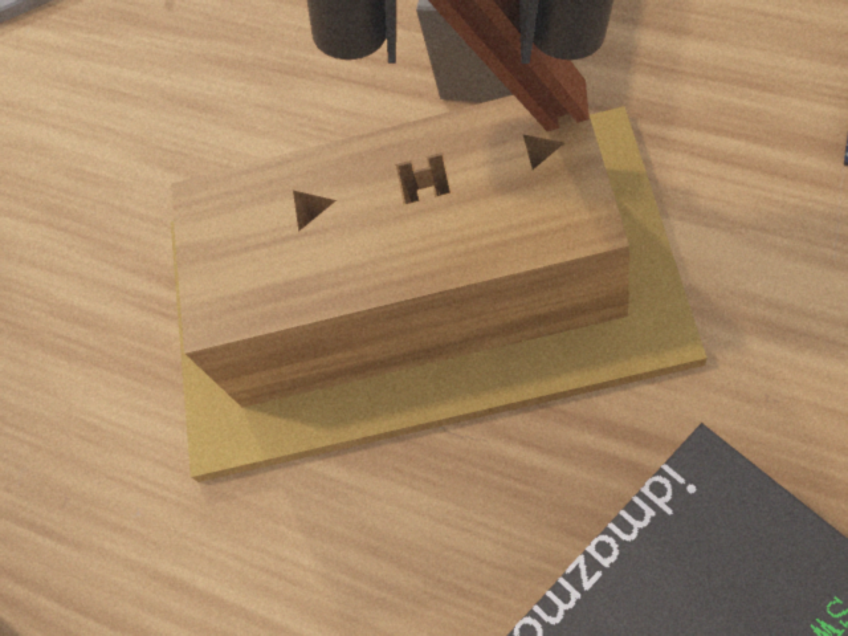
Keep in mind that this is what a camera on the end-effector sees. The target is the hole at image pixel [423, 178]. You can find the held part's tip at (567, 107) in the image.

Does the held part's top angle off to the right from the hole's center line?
No
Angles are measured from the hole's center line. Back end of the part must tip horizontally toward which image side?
Right
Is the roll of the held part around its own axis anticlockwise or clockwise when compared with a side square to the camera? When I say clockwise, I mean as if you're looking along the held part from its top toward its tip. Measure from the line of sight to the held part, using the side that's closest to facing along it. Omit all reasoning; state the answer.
Clockwise
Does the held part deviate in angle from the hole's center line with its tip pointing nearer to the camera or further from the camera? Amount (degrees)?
1 degree further
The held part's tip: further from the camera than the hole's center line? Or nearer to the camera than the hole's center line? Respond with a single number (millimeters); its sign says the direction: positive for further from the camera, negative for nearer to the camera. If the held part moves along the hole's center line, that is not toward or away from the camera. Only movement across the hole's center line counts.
7.2
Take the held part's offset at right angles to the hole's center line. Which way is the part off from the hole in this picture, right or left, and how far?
Right, 27.8 mm
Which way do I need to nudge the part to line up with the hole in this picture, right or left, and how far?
Left, 27.8 mm
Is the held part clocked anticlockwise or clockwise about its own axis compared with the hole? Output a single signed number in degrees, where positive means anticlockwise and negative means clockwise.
-10
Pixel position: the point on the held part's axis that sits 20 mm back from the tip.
(520, 51)
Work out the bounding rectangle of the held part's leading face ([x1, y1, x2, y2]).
[548, 86, 586, 128]
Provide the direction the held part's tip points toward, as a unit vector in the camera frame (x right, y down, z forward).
[0.50, 0.29, 0.82]
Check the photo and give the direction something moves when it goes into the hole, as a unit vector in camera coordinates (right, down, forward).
[0.18, 0.40, 0.90]
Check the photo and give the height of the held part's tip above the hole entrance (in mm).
1.6
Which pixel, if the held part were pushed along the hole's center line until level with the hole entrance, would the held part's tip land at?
(568, 112)
